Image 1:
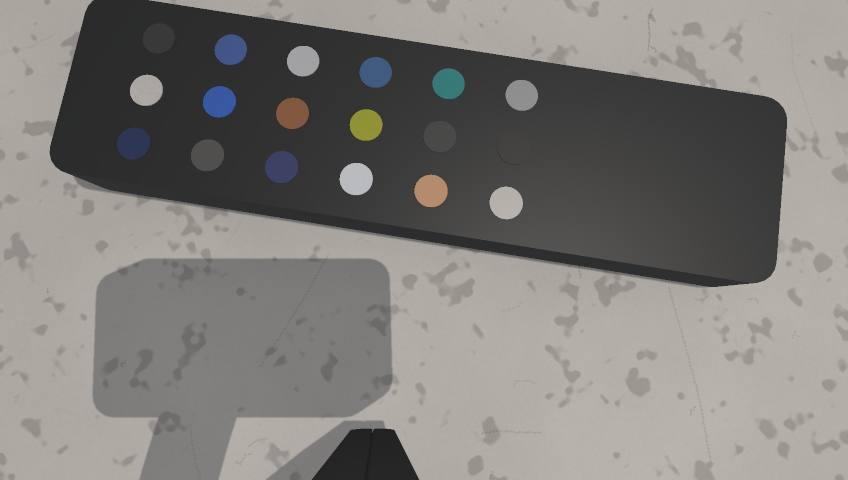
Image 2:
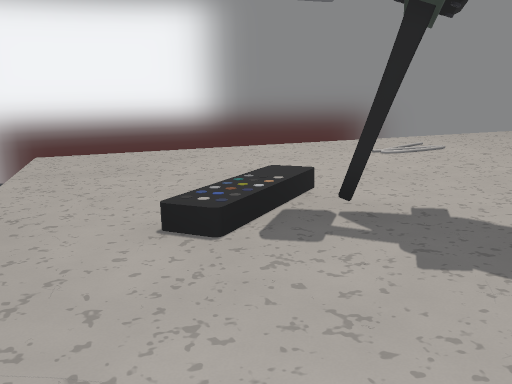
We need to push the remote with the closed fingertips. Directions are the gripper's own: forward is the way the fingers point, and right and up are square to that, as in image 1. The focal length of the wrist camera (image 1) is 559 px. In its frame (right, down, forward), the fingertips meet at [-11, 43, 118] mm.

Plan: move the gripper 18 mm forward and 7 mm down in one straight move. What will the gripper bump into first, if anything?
The table

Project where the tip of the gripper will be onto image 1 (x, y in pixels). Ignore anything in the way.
[379, 426]

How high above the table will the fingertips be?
-9 mm

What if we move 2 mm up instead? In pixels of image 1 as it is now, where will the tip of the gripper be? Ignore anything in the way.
[373, 432]

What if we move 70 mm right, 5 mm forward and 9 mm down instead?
[685, 463]
